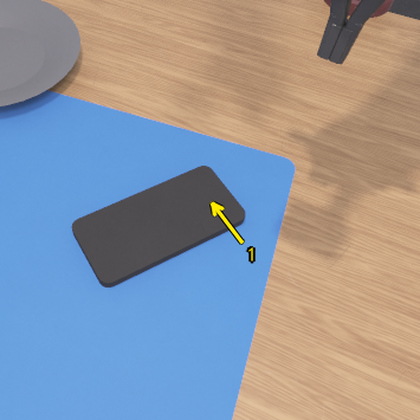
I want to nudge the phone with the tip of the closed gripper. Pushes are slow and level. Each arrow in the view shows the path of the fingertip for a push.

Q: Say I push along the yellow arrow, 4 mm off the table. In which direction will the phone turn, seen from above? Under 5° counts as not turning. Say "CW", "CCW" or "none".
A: CCW

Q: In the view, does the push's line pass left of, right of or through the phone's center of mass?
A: Right of it

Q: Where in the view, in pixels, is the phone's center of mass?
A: (159, 222)
